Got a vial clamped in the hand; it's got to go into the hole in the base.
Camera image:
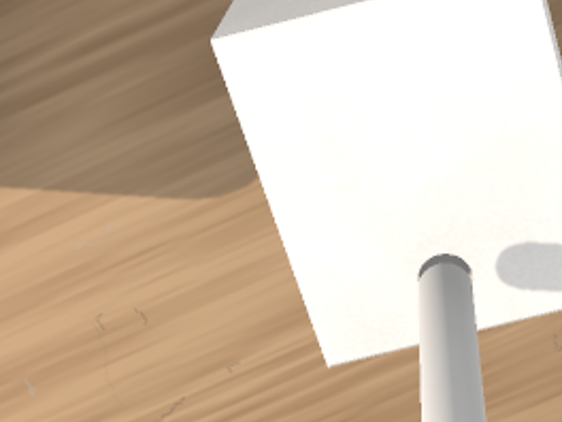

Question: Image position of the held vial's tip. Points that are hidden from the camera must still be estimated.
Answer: [444, 284]
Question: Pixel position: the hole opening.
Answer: [445, 279]
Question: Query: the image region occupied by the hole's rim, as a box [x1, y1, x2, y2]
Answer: [418, 254, 473, 303]
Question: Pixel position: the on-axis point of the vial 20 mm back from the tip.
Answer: [449, 347]
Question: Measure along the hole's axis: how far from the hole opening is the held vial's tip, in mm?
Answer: 8 mm
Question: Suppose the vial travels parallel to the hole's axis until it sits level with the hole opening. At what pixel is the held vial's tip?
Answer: [445, 262]
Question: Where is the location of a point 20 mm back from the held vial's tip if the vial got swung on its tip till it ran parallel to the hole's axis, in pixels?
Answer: [444, 344]
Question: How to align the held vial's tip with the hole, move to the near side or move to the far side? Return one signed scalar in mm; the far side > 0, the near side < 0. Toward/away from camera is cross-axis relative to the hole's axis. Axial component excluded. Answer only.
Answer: 3
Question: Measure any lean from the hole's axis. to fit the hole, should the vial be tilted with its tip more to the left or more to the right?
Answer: right
